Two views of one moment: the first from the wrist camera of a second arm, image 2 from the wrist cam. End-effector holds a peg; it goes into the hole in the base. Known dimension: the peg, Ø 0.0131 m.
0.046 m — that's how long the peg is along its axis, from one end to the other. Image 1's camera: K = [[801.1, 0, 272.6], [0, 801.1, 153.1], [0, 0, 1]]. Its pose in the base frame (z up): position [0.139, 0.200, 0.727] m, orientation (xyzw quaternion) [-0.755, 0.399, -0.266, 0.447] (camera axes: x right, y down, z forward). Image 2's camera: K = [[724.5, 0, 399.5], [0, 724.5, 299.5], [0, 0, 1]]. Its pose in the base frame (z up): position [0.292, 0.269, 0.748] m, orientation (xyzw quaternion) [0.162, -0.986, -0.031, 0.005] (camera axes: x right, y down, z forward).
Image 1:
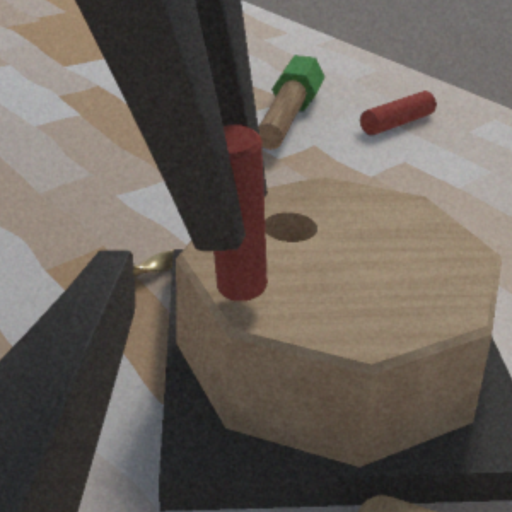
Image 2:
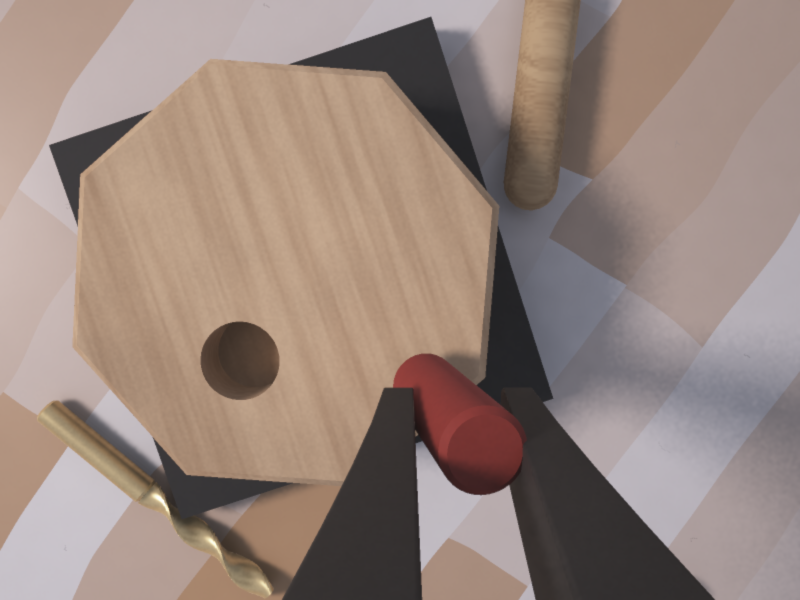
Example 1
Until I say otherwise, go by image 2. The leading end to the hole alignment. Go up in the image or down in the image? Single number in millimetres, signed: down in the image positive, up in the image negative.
-4.1

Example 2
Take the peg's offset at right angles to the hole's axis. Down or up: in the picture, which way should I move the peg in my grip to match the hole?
up

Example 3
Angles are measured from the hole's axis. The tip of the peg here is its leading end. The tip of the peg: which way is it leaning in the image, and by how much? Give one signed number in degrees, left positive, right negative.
9°

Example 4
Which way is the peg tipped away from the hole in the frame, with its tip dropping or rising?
rising

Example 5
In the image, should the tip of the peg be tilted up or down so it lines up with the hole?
down
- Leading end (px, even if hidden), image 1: (242, 285)
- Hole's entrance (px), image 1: (290, 226)
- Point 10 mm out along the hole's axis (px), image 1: (292, 198)
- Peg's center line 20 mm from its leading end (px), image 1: (238, 226)
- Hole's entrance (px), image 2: (240, 360)
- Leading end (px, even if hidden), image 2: (424, 384)
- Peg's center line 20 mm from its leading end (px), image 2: (445, 408)
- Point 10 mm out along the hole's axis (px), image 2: (228, 368)
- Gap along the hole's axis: 4.7 mm
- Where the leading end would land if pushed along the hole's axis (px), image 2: (423, 380)
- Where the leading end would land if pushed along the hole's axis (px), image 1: (241, 300)
